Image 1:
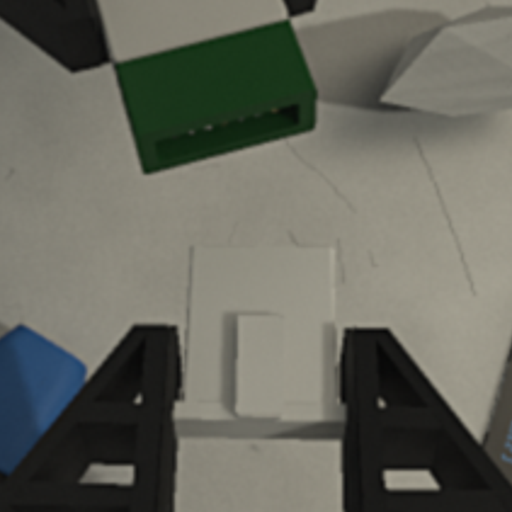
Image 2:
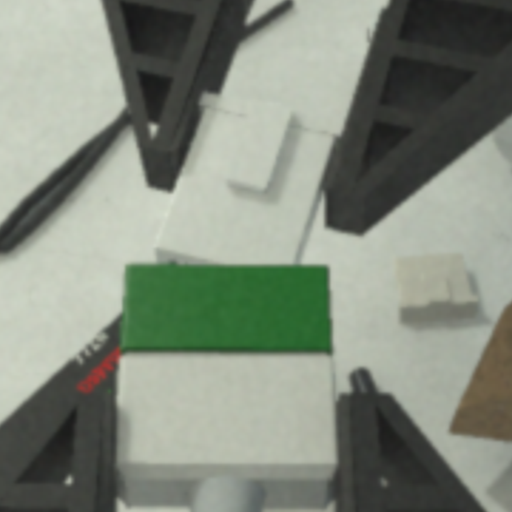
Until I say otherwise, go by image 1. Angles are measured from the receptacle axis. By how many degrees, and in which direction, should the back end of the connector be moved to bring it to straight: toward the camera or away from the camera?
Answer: 10°, away from the camera
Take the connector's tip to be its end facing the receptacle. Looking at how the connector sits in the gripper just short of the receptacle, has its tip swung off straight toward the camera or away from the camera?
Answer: Its tip has swung 10° away from the camera.
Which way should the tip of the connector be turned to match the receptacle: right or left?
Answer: Left
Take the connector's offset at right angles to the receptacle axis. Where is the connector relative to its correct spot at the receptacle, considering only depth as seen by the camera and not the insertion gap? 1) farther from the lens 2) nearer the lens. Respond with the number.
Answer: 1
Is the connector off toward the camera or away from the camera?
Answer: away from the camera
